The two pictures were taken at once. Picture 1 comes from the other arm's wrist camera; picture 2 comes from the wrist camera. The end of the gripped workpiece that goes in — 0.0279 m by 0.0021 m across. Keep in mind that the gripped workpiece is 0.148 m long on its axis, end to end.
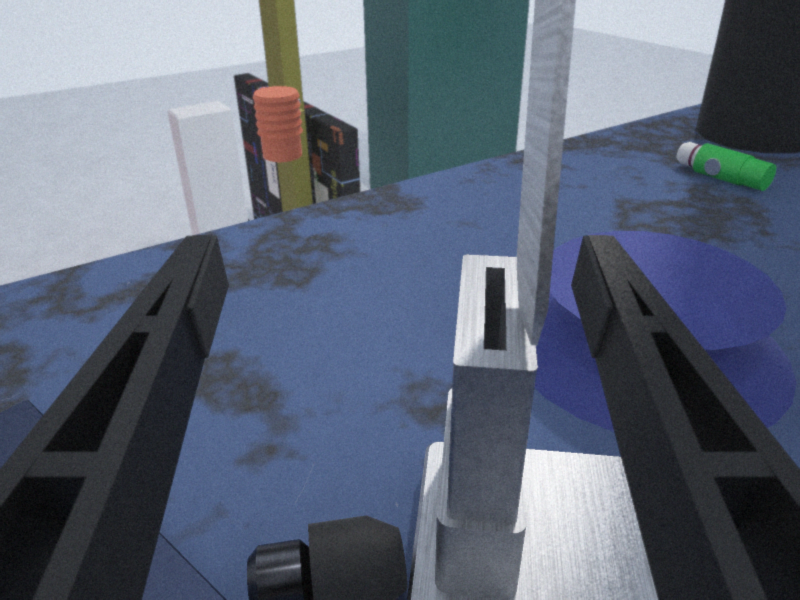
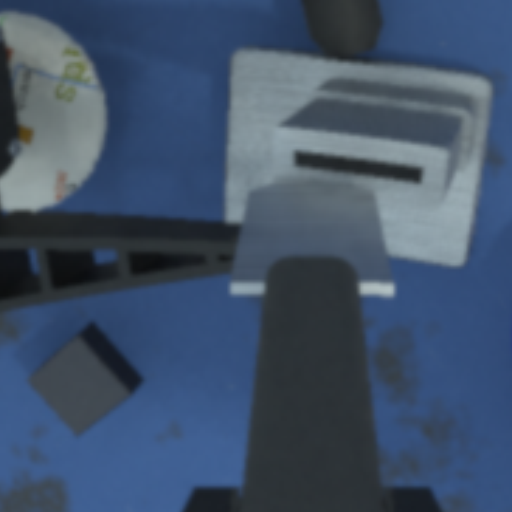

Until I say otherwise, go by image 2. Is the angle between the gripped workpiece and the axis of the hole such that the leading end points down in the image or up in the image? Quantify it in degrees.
0 degrees

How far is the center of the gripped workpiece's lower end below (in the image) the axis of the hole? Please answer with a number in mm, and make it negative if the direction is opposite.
+5

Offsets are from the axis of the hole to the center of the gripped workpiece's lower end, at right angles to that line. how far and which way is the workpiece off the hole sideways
10 mm left

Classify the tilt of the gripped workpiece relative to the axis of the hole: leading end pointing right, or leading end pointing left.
left

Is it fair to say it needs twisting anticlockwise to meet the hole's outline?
No

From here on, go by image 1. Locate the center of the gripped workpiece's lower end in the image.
(527, 325)

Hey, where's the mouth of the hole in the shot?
(495, 304)

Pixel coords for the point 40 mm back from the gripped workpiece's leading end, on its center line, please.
(545, 93)

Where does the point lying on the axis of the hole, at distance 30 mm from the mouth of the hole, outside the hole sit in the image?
(507, 158)

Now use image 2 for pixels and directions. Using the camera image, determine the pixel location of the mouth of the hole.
(357, 166)

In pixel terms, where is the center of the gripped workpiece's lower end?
(311, 186)

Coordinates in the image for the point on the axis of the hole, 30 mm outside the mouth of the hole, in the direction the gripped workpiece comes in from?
(329, 201)

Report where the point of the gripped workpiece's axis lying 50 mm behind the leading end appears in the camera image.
(311, 258)

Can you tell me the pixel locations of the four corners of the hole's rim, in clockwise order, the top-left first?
(294, 150), (423, 167), (421, 184), (293, 166)

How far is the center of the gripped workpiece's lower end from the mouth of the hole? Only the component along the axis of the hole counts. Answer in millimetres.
2 mm

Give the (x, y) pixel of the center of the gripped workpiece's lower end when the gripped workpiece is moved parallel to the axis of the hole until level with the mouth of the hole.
(313, 183)

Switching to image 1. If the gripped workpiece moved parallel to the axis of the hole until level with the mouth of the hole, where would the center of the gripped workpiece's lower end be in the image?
(525, 335)

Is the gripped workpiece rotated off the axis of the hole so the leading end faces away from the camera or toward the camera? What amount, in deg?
toward, 13 degrees

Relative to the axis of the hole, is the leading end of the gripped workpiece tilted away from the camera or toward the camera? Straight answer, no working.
toward

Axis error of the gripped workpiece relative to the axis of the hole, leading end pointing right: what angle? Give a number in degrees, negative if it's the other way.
+2

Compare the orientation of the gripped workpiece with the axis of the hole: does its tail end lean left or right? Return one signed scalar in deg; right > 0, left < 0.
-2
